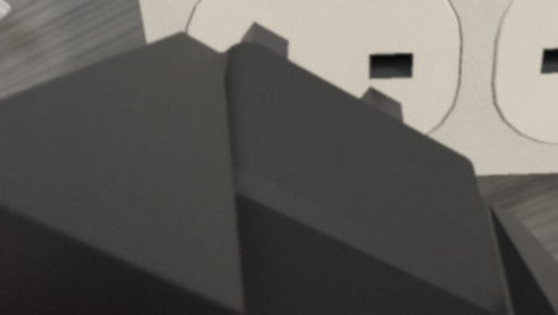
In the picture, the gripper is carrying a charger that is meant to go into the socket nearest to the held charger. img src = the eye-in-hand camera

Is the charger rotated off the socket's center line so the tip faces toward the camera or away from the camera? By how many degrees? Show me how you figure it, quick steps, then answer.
If it were straight, the charger would be seen about 33° from end-on
It's seen about 35° from end-on
Its tail end leans 35 - 33 = 2° away from the camera, so its tip points toward the camera
So: Toward, 2 deg

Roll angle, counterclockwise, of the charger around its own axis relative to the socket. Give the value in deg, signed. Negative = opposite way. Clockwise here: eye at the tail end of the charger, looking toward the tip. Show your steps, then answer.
Across its tip, its midline runs from [247, 28] to [393, 109]
Matched to the socket, that would run from [234, 73] to [411, 66]
So it's rolled about 37° clockwise
So: -37

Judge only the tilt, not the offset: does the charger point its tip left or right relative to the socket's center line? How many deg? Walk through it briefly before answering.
Tip at [323, 70]
30 mm back along its center line: [326, 200]
If it were straight, that would be at [322, 192]
The difference has a component of 3.9 px right
At about 7.54 px/mm, that's 3.9 / 7.54 = 0.5 mm
Its tail end leans asin(0.5 / 30) = 1° that way, so its tip points left
So: Left, 1 deg

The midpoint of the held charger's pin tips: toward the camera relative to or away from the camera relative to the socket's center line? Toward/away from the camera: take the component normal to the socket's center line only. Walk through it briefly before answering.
Tip at [323, 70], socket at [324, 68]
Gap along the axis ≈ 4.5 mm
Pushed straight in, it lands at [323, 55]
Its miss has a component of 12.5 px toward the camera
Scale that way ≈ 5.14 px/mm
Offset = 12.5 / 5.14 = 2.4 mm
So: Toward

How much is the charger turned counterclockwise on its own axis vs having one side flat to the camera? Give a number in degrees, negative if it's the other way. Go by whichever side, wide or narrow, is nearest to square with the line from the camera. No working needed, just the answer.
-36

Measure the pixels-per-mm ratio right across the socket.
6.0

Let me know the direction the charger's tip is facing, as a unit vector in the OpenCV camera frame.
[-0.03, -0.60, 0.80]
